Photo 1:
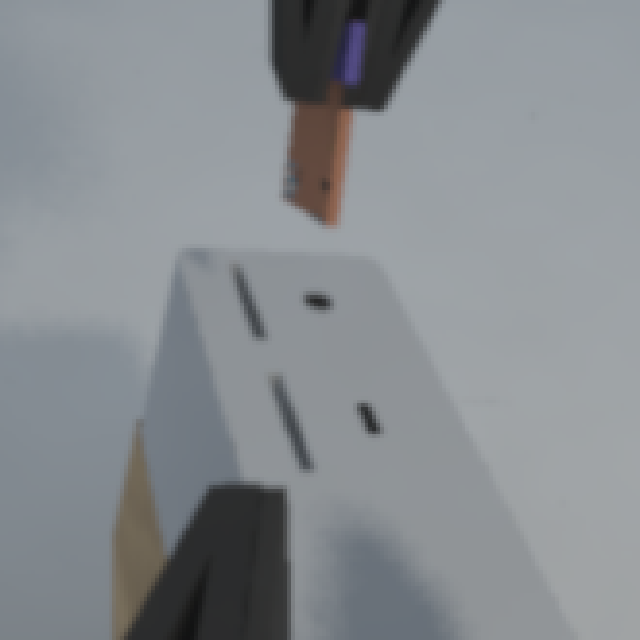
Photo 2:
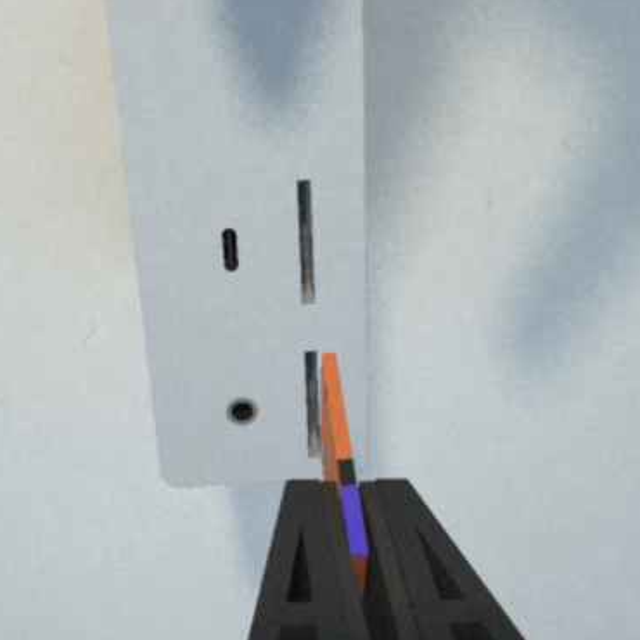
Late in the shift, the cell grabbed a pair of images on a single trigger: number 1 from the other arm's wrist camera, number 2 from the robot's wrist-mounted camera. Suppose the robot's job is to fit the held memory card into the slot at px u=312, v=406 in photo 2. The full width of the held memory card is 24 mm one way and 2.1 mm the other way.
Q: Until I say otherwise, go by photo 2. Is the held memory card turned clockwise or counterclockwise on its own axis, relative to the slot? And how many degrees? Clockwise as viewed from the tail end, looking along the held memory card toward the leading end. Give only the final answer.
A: 0 degrees
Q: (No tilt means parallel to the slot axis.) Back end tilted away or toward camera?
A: away
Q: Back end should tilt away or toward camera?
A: toward
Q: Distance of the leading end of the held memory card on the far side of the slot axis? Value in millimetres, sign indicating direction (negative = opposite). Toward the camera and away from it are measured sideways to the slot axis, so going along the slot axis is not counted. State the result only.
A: -19
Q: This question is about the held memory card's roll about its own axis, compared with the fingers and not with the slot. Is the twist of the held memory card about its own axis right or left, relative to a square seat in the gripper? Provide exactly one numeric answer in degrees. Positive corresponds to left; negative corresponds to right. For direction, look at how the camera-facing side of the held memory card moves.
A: 4
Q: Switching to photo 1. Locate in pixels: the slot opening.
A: (247, 299)
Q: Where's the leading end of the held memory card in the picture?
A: (308, 212)
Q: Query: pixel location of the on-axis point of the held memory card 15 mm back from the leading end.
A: (320, 122)
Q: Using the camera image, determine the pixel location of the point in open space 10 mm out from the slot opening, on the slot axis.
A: (258, 253)
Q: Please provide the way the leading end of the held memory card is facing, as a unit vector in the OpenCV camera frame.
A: [-0.13, 0.99, 0.10]
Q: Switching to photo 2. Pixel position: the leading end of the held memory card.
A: (327, 404)
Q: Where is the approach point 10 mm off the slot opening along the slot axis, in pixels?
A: (318, 434)
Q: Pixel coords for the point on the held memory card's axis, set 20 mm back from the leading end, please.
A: (343, 518)
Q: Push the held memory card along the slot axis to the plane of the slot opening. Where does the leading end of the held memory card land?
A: (308, 320)
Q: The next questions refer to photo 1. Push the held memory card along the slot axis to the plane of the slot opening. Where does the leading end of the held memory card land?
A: (270, 361)
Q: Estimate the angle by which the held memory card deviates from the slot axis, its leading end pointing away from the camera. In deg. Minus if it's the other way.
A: -19
